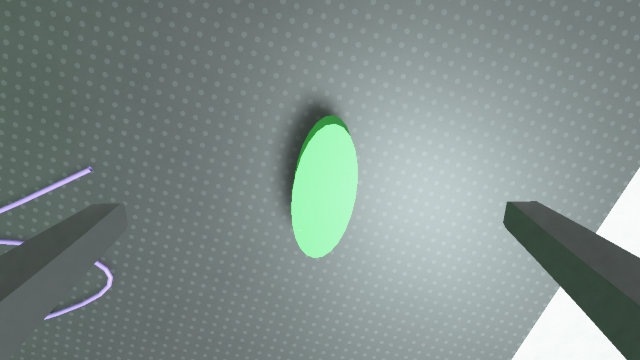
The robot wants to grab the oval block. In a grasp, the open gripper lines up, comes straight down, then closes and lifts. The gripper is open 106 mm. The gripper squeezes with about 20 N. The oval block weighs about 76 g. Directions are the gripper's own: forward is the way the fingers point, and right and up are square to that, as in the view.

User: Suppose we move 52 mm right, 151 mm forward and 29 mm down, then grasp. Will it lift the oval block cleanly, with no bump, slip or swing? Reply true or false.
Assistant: false
